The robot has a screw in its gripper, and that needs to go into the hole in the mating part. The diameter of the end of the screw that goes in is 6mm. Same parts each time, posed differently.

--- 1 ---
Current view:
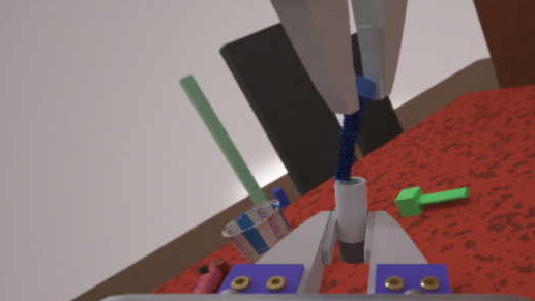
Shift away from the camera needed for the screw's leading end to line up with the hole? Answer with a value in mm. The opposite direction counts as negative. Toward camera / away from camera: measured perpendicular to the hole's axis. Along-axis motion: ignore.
2.0

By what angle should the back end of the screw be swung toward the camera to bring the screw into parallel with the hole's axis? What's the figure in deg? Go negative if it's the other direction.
15
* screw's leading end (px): (342, 180)
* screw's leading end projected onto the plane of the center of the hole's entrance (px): (342, 184)

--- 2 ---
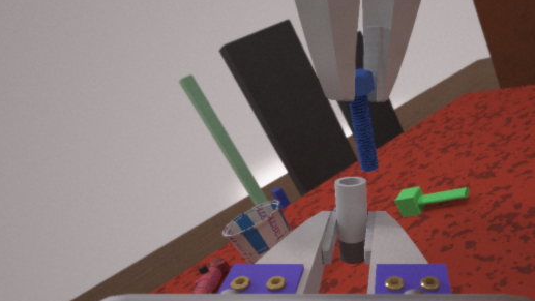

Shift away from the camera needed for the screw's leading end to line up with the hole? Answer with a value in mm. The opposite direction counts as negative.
-7.2

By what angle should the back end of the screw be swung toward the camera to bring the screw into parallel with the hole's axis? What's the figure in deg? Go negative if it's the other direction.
-10
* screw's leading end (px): (369, 167)
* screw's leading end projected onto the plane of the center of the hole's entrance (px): (370, 173)

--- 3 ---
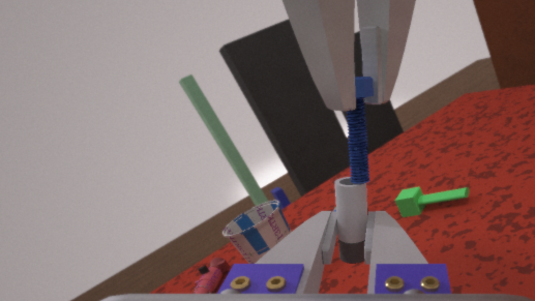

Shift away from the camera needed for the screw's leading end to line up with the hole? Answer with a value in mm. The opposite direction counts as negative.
1.4

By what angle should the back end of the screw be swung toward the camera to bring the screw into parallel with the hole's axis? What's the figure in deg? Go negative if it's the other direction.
4
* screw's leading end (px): (360, 181)
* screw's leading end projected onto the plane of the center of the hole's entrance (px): (360, 182)
